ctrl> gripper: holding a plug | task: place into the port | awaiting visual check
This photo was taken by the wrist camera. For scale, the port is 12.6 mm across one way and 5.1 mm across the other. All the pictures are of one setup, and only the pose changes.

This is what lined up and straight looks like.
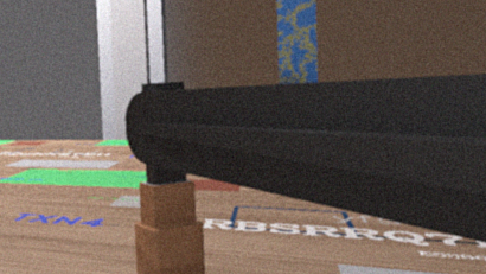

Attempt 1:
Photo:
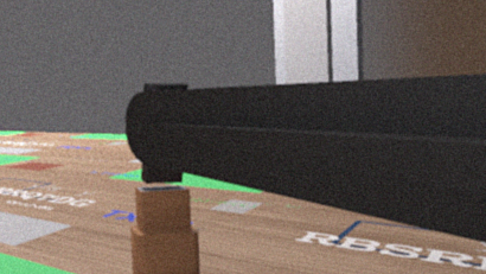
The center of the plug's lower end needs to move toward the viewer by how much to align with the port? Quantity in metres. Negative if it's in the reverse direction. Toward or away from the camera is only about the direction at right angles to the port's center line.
0.0001
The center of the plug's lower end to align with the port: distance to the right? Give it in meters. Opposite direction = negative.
0.0000
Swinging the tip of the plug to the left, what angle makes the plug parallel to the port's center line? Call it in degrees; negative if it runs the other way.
-5

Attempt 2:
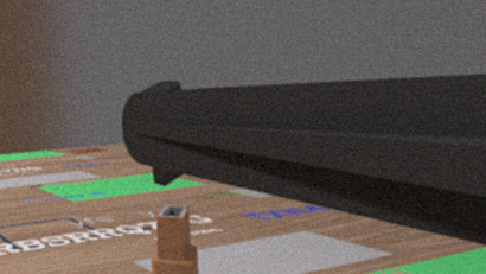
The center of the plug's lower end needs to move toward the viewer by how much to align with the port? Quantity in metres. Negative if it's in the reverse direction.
0.0083
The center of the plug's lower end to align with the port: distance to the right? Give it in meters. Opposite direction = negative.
0.0001
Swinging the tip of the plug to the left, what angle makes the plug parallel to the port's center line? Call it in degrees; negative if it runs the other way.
4
